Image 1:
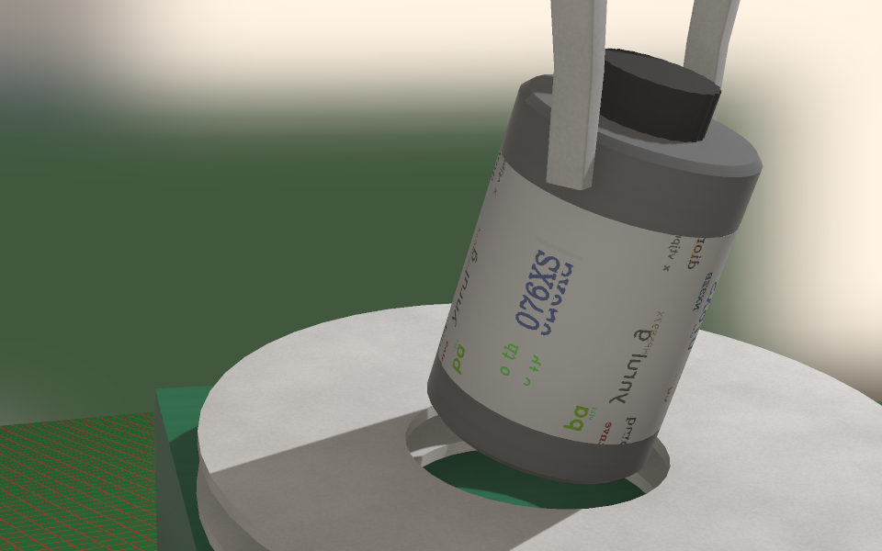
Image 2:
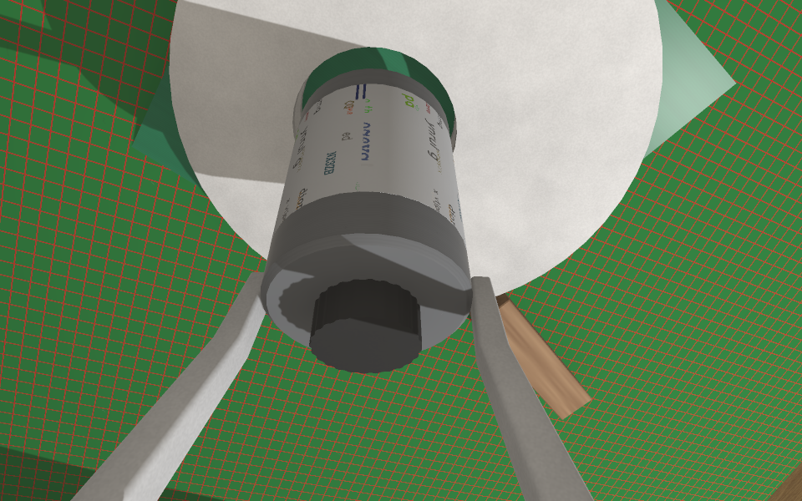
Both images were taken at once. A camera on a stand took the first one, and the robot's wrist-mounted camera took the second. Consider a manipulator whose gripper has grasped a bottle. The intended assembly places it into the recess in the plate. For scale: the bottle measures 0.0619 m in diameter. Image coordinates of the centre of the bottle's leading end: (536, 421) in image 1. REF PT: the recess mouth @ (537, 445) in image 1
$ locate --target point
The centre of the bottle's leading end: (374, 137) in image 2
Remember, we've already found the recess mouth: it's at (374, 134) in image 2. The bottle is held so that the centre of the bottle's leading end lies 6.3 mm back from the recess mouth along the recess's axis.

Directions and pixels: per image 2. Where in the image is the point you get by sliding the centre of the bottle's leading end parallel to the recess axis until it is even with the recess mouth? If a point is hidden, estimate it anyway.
(375, 131)

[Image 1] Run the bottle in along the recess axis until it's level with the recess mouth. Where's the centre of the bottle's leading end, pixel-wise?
(534, 442)

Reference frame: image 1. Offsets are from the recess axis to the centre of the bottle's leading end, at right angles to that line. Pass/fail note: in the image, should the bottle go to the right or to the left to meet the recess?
To the right

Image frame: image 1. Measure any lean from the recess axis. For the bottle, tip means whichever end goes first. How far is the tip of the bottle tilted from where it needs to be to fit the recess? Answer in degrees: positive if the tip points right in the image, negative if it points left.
-12°

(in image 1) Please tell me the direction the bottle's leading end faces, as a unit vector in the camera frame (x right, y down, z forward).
[-0.27, 0.89, 0.37]

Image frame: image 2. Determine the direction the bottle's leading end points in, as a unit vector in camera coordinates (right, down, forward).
[-0.01, -0.75, 0.66]

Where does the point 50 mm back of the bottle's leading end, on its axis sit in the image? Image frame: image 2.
(371, 221)

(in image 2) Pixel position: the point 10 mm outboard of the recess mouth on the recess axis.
(372, 144)

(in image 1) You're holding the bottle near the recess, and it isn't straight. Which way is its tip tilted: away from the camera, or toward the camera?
away

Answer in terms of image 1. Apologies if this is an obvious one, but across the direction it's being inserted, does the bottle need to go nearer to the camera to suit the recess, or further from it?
nearer

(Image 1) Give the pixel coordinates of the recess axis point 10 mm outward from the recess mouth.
(540, 410)

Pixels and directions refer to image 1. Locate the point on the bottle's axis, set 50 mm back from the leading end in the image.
(595, 253)

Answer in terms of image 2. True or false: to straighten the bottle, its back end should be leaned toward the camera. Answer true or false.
true

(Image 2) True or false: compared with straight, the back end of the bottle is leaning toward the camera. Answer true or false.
false
